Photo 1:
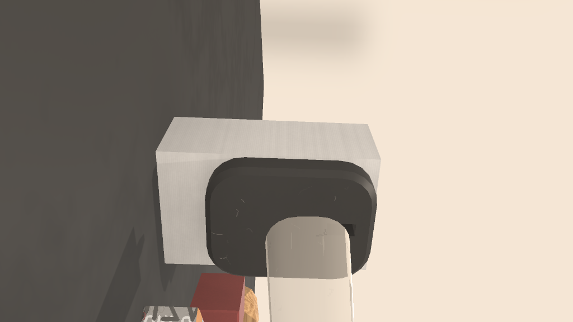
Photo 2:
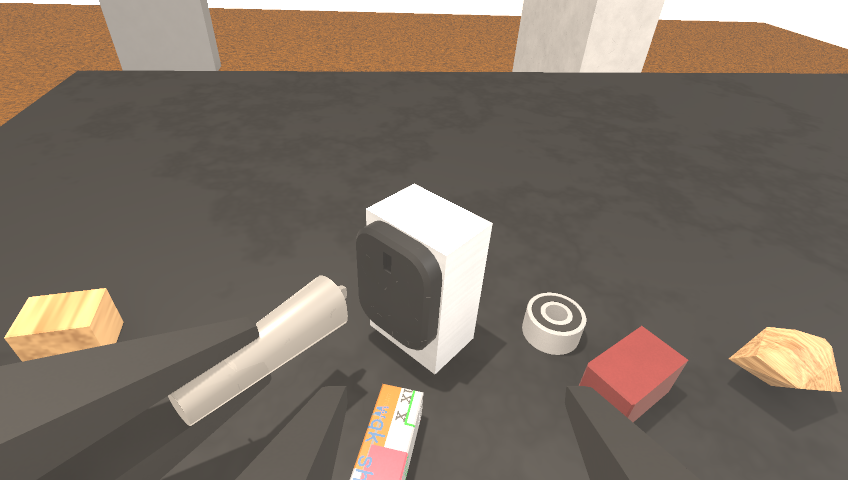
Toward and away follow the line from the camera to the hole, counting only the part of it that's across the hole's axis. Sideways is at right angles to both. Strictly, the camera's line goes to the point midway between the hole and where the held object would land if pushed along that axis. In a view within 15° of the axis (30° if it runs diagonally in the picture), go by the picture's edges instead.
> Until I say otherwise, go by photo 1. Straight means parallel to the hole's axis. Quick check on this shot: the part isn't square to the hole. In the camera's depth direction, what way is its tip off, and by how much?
Toward the camera, 3°
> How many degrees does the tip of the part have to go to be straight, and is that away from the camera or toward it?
3°, away from the camera
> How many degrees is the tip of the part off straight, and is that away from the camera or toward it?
3°, toward the camera
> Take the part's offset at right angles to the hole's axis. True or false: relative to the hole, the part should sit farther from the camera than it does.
True
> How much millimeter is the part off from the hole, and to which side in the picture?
10.1 mm to the left
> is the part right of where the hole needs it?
no
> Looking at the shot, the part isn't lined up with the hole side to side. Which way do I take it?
Right
